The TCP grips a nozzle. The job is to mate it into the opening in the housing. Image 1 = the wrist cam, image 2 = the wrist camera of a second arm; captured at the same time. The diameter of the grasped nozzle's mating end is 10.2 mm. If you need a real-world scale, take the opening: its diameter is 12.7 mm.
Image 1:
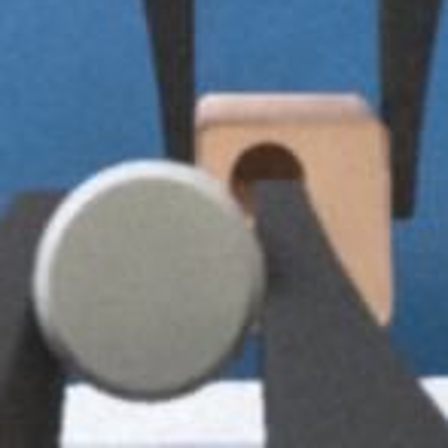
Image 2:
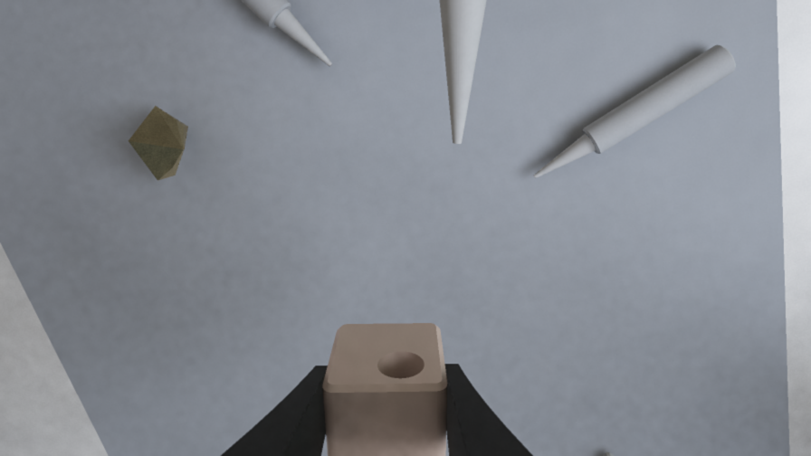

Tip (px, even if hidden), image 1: (179, 229)
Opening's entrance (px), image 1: (267, 181)
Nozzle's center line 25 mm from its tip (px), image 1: (174, 236)
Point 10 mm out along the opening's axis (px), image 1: (269, 192)
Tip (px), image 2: (457, 142)
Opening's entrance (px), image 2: (400, 364)
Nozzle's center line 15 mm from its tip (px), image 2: (459, 74)
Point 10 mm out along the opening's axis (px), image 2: (400, 331)
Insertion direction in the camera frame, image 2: [0.00, 0.95, 0.31]
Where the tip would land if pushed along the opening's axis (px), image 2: (451, 371)
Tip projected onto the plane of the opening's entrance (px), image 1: (186, 159)
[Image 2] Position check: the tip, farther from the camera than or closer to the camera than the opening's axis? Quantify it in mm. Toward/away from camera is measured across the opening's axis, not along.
3.0 mm closer
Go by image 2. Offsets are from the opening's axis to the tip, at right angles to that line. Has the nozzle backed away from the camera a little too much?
No
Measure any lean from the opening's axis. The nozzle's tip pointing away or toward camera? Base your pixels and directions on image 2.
away
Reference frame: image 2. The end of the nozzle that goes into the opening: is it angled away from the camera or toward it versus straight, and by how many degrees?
Away from the camera, 9°
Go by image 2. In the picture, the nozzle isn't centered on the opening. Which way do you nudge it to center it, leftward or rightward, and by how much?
Leftward, 13.6 mm
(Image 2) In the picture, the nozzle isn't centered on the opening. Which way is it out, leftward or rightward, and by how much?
Rightward, 13.6 mm
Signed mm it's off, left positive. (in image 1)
13.4 mm
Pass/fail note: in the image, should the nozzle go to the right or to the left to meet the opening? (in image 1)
To the right
